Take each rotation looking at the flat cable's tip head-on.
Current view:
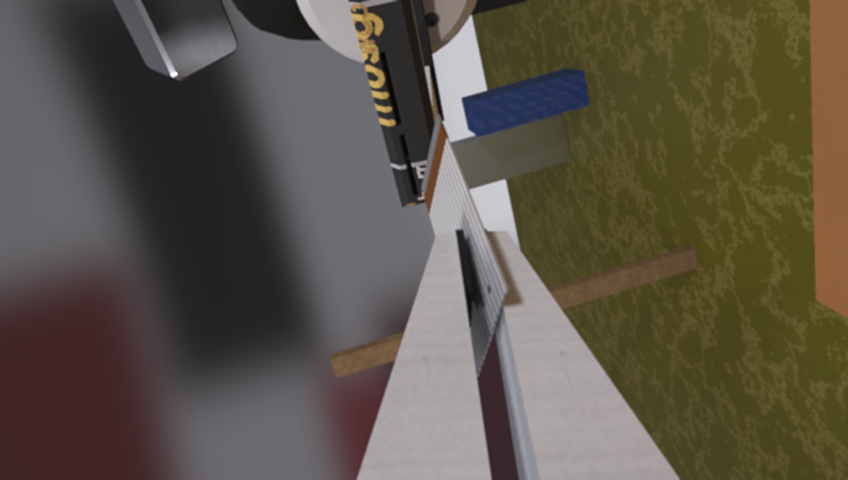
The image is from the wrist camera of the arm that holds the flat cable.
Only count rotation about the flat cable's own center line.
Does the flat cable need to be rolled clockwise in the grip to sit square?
Yes
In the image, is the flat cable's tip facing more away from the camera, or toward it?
Away
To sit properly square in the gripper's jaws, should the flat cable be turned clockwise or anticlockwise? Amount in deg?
11 degrees clockwise
